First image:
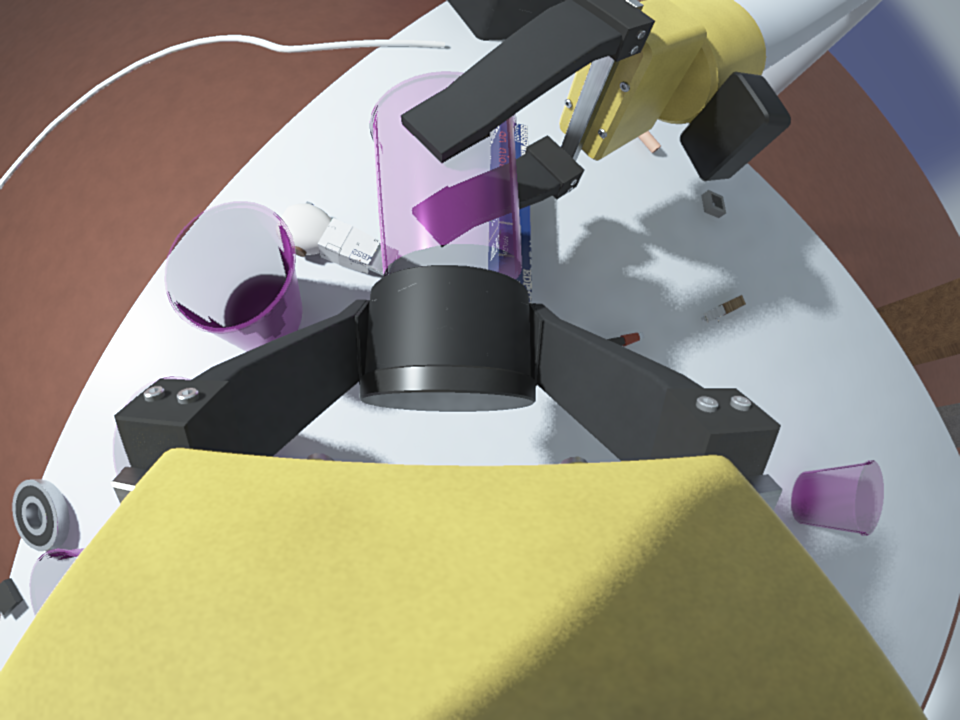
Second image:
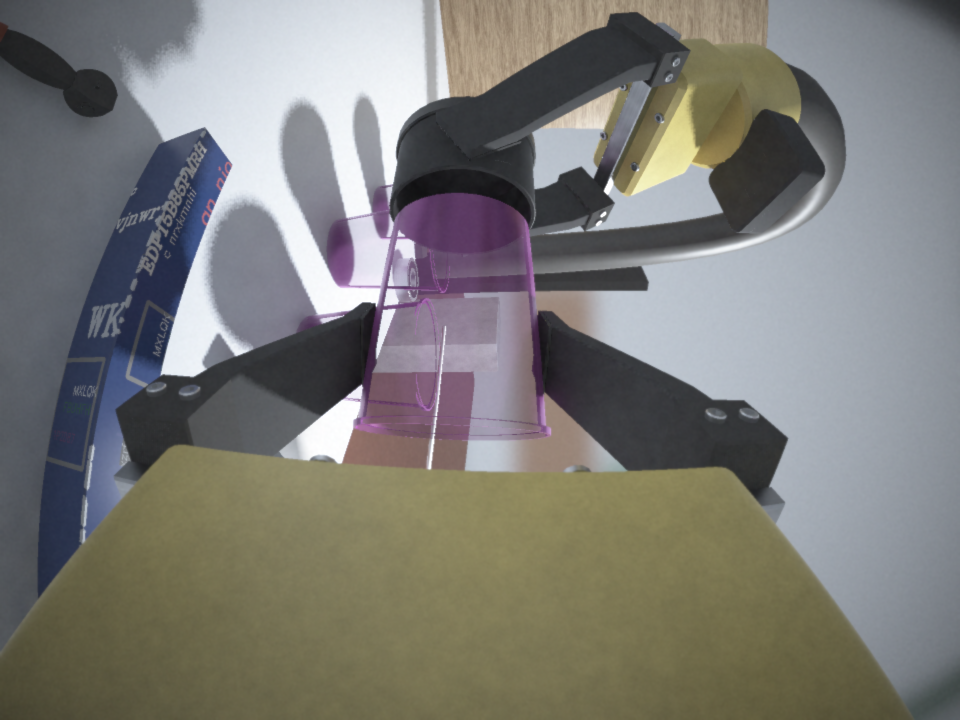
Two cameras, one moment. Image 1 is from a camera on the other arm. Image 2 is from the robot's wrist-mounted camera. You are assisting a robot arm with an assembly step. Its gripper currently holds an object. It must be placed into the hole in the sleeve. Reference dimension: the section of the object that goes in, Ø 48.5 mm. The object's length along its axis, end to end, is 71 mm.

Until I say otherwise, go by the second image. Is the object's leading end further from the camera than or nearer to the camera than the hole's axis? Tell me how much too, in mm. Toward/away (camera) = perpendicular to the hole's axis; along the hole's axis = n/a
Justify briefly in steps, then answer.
The second image: leading end at (461, 232), hole at (462, 216)
The first image: leading end at (452, 275), hole at (449, 296)
Let g be the gap along the axis, d the offset away from the second image's camera, and s the offset to the right in the second image
s ≈ 0.0 mm
In the second image it looks 5.8 mm out along the axis: 0.79 g + 0.61 d = 5.8
In the first image it looks 0.9 mm across the axis (right is positive): -1.0 d = 0.9
Solving: g = 8.0 mm, d = -0.9 mm
So: 0.9 mm nearer

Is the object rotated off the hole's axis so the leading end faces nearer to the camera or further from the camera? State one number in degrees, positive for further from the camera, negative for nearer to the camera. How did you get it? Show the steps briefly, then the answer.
If it were straight, the object would be seen about 54° from end-on
It's seen about 59° from end-on
Its tail end leans 59 - 54 = 5° further from the camera, so its leading end points nearer to the camera
So: -5
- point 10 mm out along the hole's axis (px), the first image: (450, 270)
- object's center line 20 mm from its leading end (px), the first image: (449, 225)
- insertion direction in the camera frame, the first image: [0.00, 0.98, -0.21]
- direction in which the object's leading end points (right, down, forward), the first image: [0.08, 0.98, -0.20]
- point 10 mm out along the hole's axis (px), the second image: (460, 237)
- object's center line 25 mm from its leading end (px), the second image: (457, 295)
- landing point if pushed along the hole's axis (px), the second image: (462, 214)
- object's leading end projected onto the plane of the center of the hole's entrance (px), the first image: (452, 296)

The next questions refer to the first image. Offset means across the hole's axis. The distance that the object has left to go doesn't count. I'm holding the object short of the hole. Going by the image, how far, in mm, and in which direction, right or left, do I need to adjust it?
0.9 mm, left
